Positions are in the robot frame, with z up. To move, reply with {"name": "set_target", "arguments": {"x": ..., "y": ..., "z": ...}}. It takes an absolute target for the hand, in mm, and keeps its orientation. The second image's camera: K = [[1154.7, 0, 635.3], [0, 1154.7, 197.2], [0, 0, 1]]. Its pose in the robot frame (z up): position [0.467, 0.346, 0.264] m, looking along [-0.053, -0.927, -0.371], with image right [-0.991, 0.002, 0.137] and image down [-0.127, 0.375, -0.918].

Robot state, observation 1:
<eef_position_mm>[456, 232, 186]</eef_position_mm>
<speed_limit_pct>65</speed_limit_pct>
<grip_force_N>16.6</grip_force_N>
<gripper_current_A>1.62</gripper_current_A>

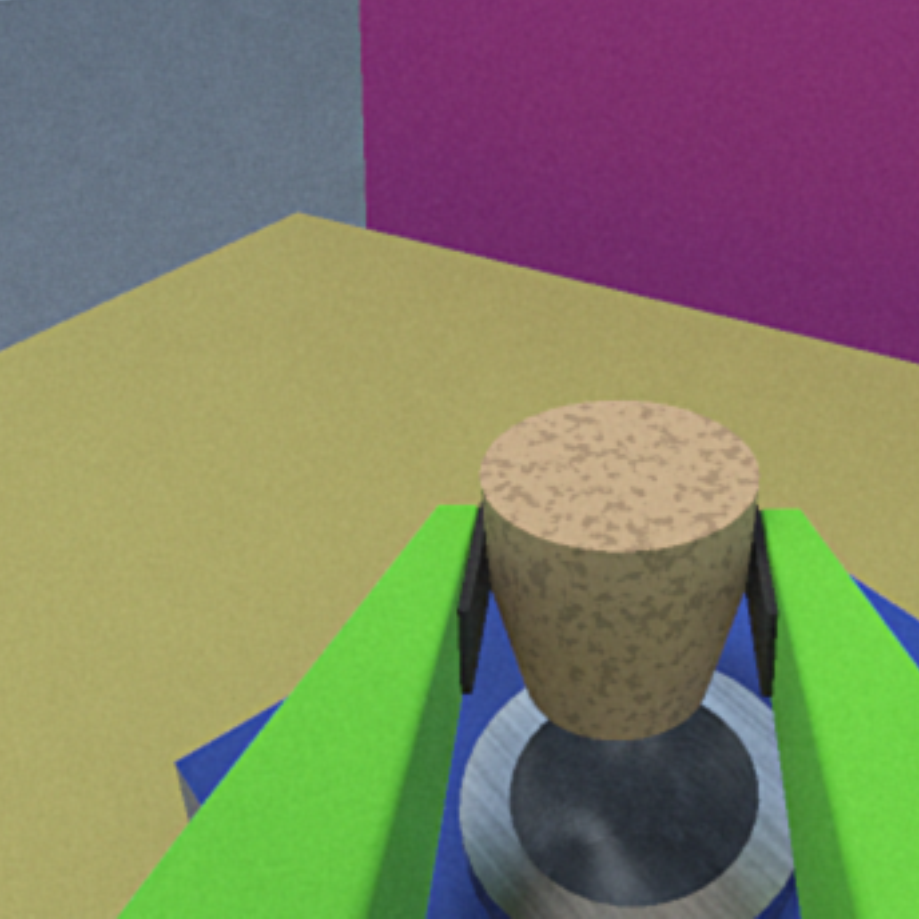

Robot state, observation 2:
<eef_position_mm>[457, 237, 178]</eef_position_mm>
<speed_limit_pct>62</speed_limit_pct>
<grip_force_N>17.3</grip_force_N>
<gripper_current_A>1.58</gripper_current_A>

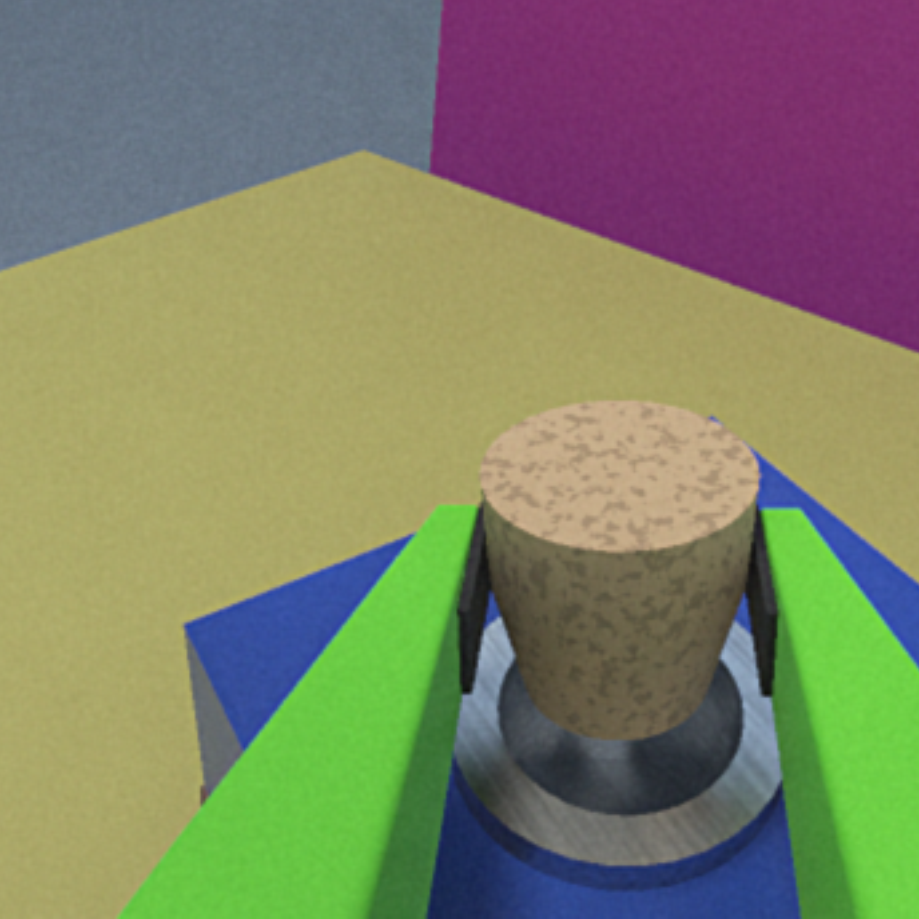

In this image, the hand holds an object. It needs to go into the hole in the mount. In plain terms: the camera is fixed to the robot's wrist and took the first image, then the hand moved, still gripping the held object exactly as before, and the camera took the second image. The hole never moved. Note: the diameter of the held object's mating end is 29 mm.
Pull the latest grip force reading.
17.3 N
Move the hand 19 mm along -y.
{"name": "set_target", "arguments": {"x": 457, "y": 218, "z": 178}}
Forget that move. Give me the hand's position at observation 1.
[456, 232, 186]
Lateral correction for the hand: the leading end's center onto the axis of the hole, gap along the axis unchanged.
{"name": "set_target", "arguments": {"x": 456, "y": 238, "z": 178}}
